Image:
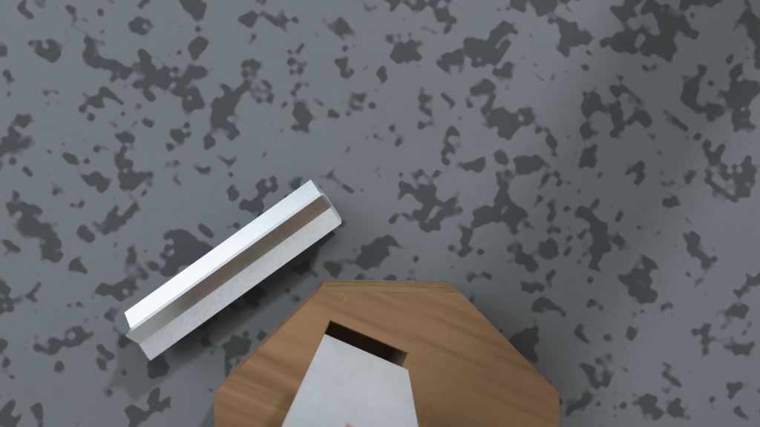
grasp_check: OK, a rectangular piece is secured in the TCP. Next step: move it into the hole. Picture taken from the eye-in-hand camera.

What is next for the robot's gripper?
Swing the rectangular piece's back end 2 degrees to the right, pivoting on its tip. Shift the rectangular piece 0.9 mm to the right. Then push it straight in.
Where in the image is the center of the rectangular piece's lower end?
[355, 377]
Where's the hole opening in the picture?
[358, 362]
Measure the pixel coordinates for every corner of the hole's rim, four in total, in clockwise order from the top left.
[330, 321], [407, 353], [386, 402], [309, 370]
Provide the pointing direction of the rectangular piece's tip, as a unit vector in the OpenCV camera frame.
[0.00, 0.00, 1.00]
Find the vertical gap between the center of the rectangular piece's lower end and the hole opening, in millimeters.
16.2 mm
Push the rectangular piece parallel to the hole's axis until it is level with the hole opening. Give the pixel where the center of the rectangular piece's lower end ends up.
[355, 360]
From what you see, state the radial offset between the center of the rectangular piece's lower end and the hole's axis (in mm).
1.0 mm
